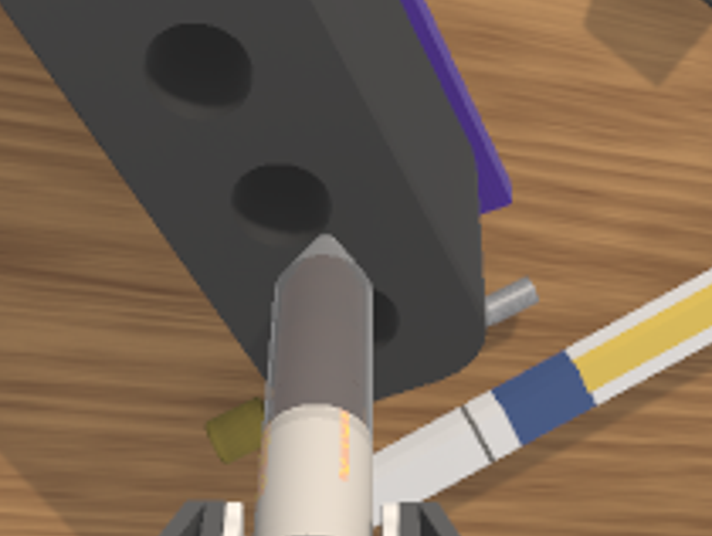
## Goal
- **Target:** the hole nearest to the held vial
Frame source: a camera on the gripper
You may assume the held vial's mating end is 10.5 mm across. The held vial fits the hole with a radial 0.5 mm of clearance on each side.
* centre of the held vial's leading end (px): [325, 244]
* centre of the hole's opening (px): [280, 206]
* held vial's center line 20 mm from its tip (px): [320, 357]
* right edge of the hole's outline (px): [331, 210]
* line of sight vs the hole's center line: 37 deg
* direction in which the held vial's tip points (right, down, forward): [0.01, -0.68, 0.74]
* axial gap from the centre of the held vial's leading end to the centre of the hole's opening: 3.3 mm
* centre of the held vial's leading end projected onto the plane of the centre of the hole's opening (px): [326, 226]
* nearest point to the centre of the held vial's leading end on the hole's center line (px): [279, 224]
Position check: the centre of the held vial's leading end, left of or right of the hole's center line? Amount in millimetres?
5.3 mm right
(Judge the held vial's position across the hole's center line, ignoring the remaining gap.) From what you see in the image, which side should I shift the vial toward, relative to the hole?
The left
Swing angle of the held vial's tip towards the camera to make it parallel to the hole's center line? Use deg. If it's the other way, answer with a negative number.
4
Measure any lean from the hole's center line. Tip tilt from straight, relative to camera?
4° away from the camera.
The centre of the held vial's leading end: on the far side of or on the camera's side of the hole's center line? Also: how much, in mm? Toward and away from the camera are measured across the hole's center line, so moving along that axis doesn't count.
2.3 mm to the far side
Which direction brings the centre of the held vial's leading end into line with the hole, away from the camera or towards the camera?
towards
